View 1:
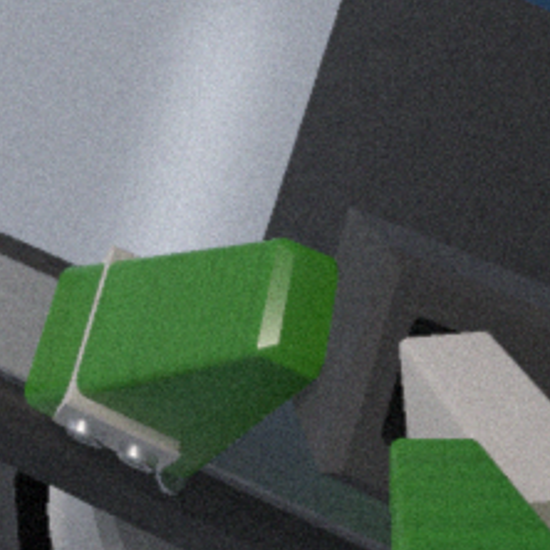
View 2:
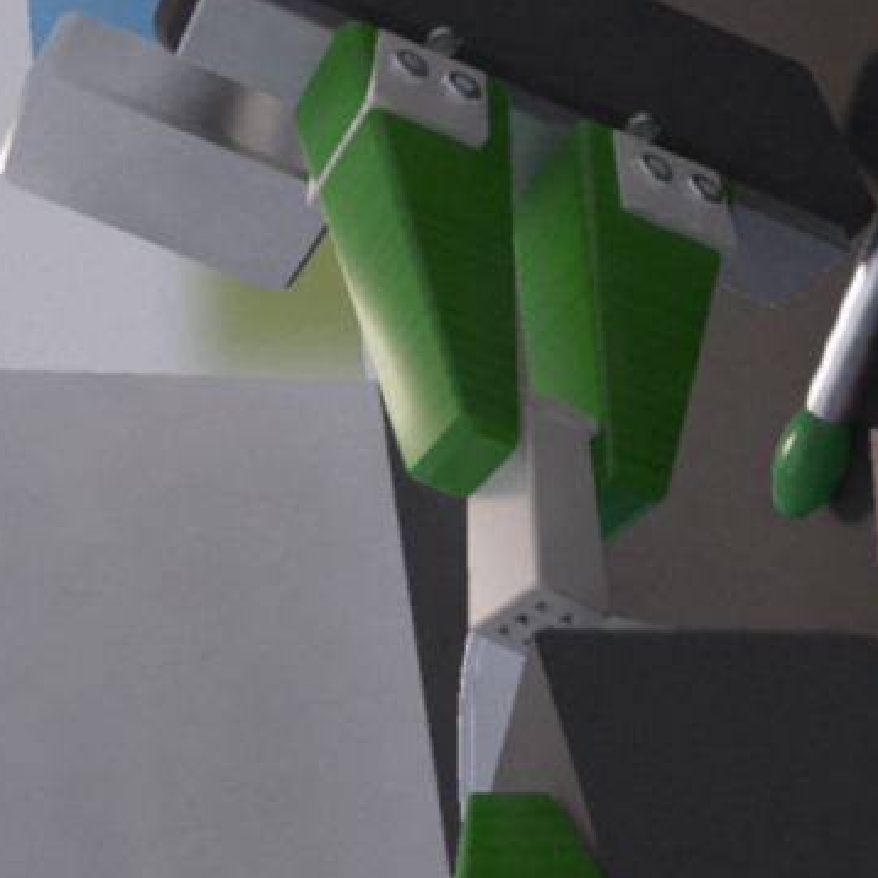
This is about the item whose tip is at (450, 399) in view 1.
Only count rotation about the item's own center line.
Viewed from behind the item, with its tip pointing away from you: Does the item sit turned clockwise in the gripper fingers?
no
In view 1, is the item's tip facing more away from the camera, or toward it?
away
